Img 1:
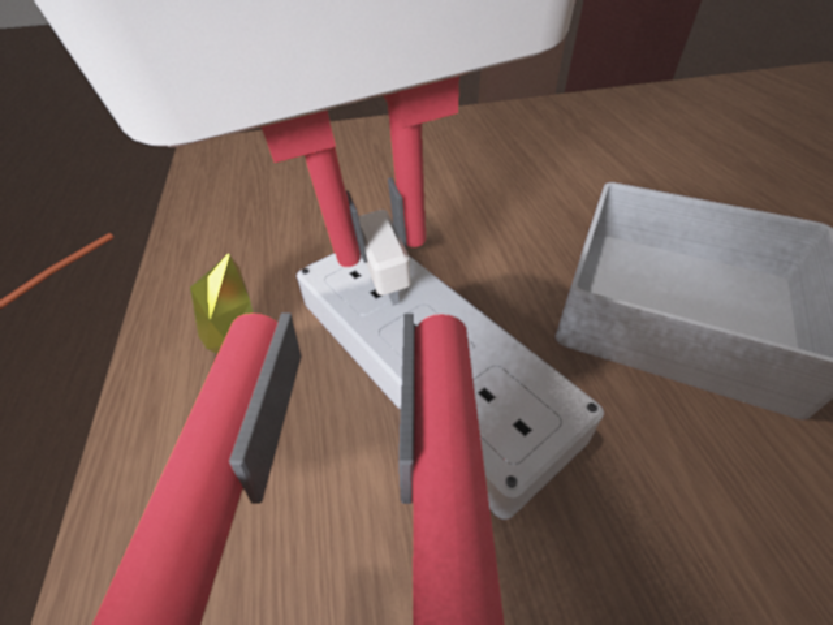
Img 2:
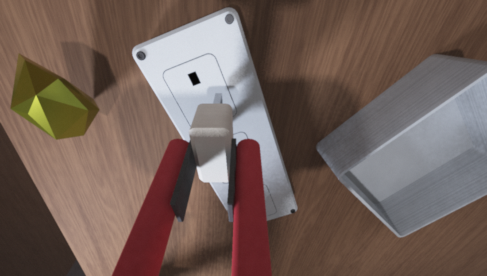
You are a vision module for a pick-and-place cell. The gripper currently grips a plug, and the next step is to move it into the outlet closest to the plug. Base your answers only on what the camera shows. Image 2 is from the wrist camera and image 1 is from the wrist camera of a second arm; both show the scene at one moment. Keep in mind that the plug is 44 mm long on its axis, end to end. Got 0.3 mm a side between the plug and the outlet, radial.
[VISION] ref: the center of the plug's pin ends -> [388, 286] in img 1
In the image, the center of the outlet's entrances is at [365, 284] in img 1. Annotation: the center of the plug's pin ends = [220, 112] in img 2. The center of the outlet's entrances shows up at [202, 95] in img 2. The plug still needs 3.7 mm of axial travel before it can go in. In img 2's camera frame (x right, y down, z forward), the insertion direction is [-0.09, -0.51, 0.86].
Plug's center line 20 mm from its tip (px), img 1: [384, 264]
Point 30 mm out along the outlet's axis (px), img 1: [359, 243]
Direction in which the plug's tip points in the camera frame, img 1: [0.04, 0.53, 0.85]
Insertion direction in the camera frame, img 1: [0.02, 0.69, 0.73]
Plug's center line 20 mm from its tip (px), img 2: [217, 131]
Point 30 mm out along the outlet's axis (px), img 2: [196, 113]
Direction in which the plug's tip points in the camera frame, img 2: [0.00, -0.65, 0.76]
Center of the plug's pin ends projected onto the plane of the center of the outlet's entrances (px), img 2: [220, 110]
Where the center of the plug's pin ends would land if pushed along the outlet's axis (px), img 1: [388, 291]
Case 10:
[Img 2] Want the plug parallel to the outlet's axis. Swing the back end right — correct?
Yes
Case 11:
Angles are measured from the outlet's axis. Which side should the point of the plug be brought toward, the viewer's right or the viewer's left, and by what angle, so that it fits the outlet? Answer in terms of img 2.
The viewer's left, 2°
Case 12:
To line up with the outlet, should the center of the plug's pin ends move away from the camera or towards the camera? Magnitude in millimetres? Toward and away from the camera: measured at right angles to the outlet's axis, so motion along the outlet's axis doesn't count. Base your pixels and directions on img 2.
7.9 mm towards
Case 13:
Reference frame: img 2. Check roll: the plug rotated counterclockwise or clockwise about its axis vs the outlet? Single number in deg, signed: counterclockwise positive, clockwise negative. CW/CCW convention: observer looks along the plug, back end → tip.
-19
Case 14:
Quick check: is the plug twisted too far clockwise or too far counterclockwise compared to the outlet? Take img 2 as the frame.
clockwise
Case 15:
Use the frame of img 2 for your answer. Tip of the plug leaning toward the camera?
Yes
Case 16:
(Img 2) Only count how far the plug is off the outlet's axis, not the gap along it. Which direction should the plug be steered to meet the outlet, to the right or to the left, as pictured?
It should be steered to the left.
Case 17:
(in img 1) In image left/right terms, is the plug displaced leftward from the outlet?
No
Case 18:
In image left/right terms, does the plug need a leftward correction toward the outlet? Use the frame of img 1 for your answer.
Yes
